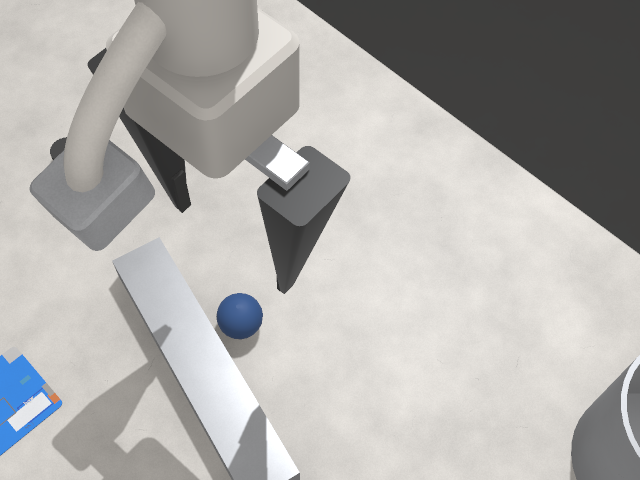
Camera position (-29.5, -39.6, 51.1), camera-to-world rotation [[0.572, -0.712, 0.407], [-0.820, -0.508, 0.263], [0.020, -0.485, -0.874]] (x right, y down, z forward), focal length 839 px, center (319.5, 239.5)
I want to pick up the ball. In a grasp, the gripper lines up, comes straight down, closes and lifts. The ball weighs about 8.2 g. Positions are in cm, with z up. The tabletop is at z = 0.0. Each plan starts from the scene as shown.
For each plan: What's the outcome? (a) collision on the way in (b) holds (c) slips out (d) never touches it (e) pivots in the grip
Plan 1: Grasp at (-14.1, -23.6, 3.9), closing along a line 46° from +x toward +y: d
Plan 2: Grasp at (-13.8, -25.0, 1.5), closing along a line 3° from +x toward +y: a
